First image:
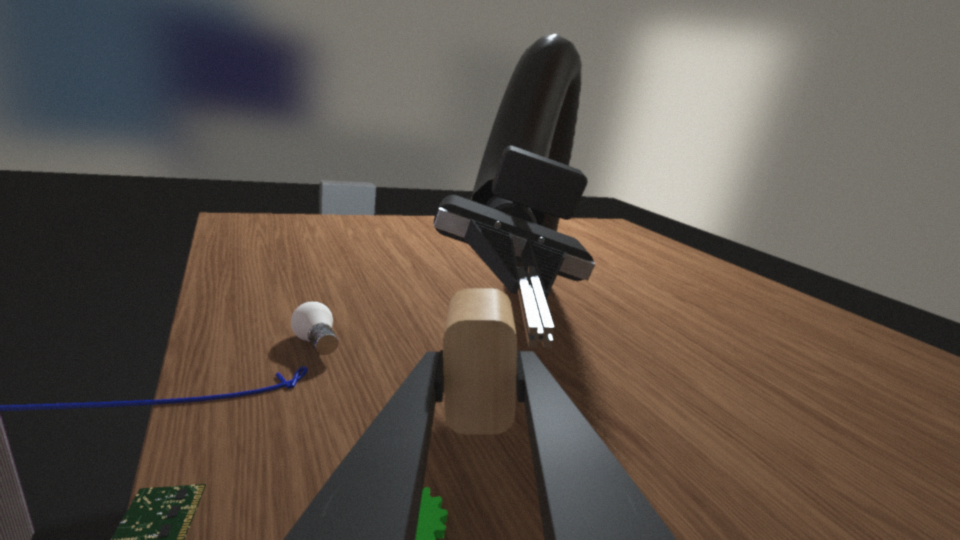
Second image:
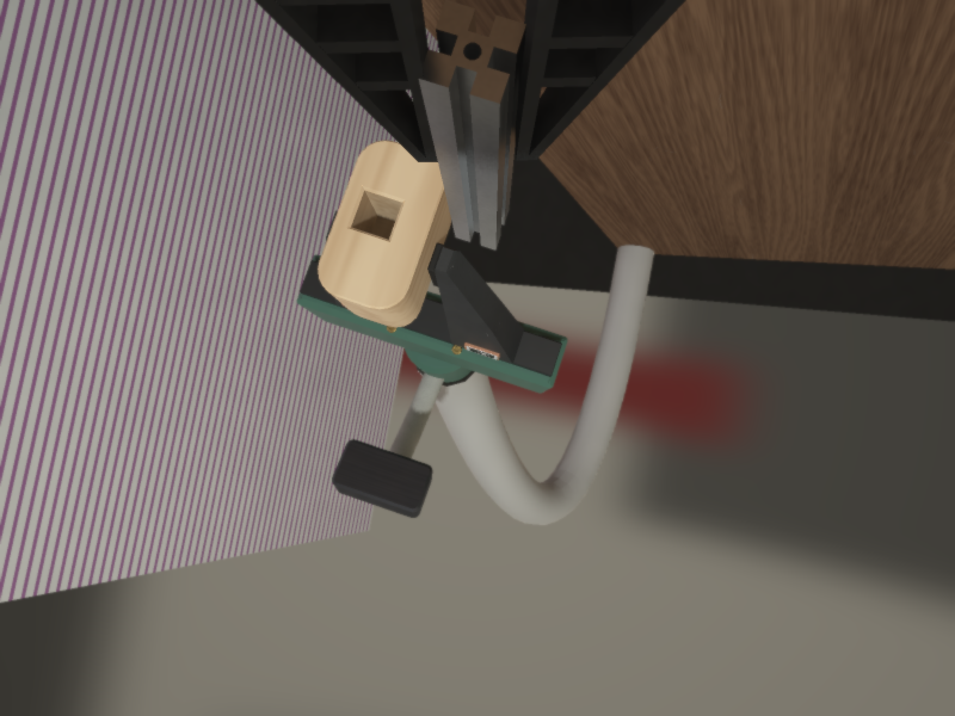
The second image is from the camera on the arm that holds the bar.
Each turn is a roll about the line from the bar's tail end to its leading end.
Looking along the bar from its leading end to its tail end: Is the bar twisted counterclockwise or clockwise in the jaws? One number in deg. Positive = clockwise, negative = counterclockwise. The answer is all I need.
-19
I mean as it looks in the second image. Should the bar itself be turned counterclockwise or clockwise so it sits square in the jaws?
Counterclockwise
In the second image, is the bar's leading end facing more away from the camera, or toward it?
Away
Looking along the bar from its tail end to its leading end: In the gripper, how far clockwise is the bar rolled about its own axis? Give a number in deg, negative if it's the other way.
19
